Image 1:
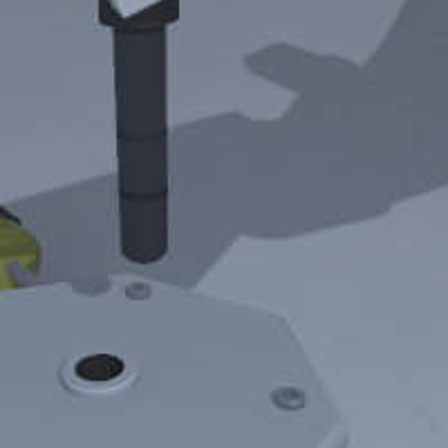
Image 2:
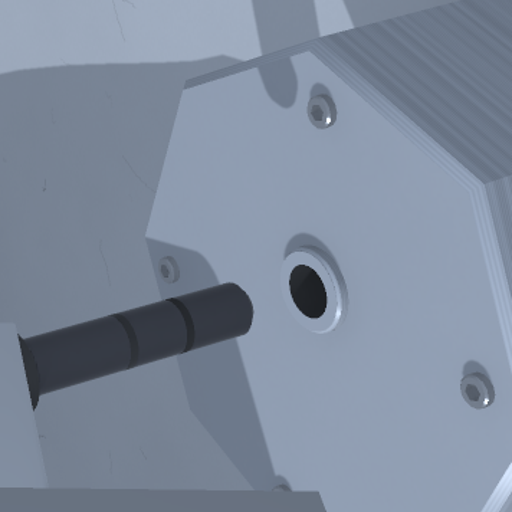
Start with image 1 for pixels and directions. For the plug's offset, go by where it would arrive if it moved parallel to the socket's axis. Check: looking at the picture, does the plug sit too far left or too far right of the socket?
Too far right
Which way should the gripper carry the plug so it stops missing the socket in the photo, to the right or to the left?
It should carry it to the left.
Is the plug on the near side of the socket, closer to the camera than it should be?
No
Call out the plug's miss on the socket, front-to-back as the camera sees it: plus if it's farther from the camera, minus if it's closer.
+3.2 mm
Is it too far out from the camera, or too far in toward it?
Too far out from the camera, 3.2 mm.
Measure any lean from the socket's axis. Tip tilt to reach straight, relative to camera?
3° away from the camera.
